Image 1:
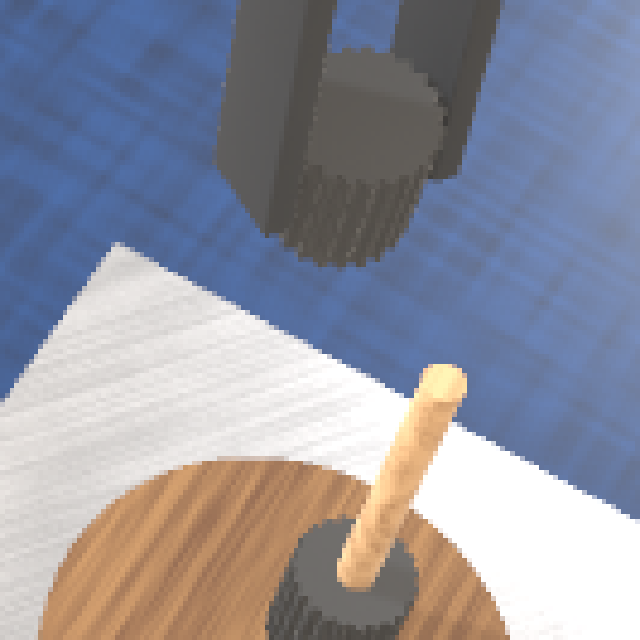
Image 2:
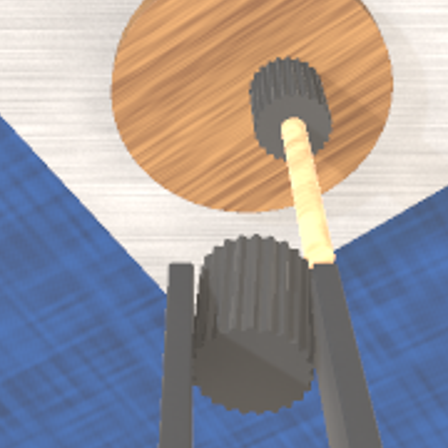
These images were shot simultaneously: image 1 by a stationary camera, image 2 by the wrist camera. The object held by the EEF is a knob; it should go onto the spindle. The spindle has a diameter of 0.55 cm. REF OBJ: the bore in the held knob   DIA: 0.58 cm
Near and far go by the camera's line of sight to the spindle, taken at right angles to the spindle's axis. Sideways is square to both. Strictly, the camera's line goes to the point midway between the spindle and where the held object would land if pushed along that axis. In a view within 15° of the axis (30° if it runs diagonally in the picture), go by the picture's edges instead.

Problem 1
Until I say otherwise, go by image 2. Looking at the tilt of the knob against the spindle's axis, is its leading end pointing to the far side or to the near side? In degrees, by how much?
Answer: near side, 5 degrees
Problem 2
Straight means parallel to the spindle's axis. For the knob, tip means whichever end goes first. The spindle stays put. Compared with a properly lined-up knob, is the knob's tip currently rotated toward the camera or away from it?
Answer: The tip is rotated 5° toward the camera.
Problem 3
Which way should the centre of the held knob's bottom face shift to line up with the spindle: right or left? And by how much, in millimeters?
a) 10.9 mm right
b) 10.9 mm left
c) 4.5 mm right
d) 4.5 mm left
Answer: a
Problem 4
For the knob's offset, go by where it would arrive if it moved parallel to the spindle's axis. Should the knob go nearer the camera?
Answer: No
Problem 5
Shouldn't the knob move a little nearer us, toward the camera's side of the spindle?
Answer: No
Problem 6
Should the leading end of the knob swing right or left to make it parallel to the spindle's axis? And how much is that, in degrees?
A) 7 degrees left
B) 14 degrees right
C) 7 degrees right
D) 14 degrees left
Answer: A
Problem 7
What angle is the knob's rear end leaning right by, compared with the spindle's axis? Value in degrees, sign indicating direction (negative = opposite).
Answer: -7
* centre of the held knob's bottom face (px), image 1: (334, 201)
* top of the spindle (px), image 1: (445, 382)
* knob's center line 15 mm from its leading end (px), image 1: (358, 133)
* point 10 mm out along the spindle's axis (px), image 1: (466, 335)
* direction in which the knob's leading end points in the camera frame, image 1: [-0.03, 0.42, 0.91]
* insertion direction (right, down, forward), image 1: [-0.09, 0.53, 0.84]
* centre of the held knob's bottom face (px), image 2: (256, 277)
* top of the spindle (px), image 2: (319, 258)
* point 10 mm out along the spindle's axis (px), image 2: (326, 293)
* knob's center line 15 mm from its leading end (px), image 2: (252, 351)
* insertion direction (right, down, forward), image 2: [-0.02, -0.43, 0.90]
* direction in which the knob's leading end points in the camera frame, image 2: [0.09, -0.52, 0.85]
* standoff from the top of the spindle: 23.7 mm
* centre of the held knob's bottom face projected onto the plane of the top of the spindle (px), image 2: (247, 191)
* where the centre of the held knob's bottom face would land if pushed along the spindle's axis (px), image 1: (290, 319)
